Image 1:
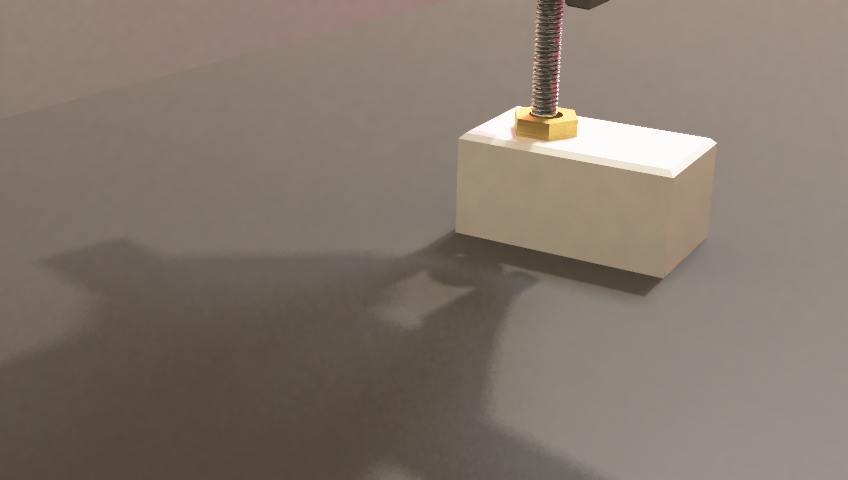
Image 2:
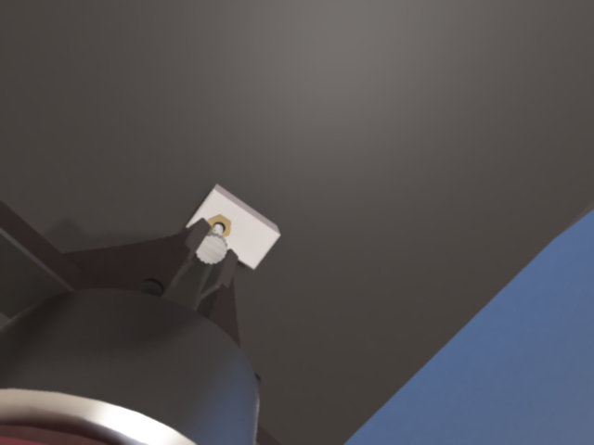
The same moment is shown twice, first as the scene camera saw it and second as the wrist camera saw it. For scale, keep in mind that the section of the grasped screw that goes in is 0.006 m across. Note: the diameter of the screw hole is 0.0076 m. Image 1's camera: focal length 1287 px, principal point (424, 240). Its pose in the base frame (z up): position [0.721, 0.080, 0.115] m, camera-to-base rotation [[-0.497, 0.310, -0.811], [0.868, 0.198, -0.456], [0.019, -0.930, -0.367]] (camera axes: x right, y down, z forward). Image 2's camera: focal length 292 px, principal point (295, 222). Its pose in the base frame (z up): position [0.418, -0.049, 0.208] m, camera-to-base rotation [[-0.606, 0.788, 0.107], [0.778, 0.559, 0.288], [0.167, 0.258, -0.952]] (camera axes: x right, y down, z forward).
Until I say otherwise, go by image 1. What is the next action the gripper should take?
It's lined up and straight, so push it straight in.
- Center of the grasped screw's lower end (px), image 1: (544, 114)
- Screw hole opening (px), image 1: (546, 114)
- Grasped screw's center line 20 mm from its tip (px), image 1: (549, 24)
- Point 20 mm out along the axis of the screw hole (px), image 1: (551, 24)
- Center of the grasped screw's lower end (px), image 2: (217, 228)
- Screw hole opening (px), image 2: (218, 227)
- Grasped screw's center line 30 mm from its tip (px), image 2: (212, 245)
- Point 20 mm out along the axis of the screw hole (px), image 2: (215, 238)
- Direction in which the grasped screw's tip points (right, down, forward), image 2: [-0.17, -0.26, 0.95]
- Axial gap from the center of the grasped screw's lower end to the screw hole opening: 0.2 mm
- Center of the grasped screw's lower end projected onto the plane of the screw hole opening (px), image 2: (217, 228)
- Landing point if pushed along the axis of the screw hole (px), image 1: (544, 114)
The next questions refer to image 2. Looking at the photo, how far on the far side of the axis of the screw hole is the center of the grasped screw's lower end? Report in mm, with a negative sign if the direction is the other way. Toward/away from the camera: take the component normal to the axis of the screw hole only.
0.6
